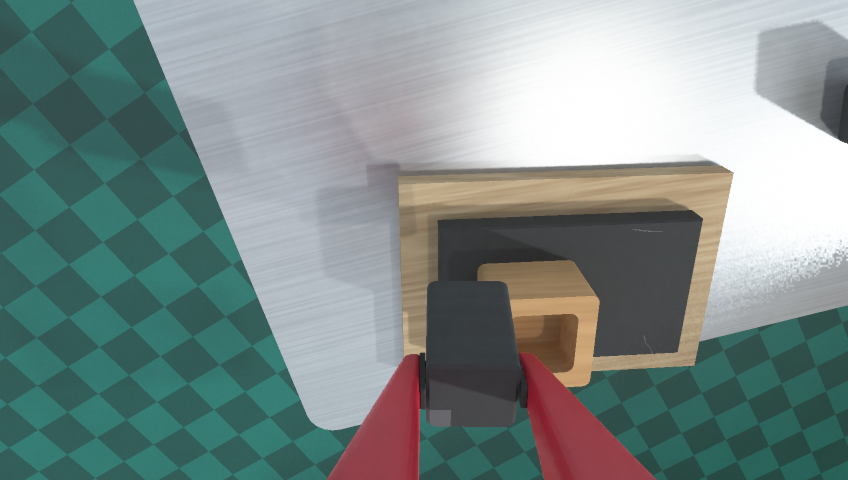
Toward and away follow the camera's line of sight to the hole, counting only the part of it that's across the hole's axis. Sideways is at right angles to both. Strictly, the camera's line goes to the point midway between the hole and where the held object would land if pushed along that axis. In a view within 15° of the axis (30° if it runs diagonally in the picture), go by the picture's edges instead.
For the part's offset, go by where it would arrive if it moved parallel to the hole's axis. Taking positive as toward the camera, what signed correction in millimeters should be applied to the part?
-30 mm
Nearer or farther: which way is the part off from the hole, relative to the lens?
Nearer
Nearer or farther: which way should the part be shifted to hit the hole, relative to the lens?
Farther
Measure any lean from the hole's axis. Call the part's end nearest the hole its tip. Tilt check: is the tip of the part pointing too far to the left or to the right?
right
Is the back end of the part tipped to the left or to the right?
left
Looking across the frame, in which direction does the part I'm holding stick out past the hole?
To the left.
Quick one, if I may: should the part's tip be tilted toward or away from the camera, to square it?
Away
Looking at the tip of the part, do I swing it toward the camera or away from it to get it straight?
Away
